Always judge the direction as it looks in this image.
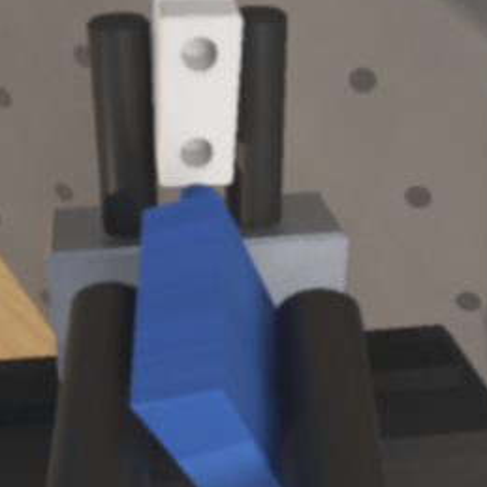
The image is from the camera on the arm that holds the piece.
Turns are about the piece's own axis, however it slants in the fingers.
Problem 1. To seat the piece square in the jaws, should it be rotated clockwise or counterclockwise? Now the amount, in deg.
clockwise, 22.6°
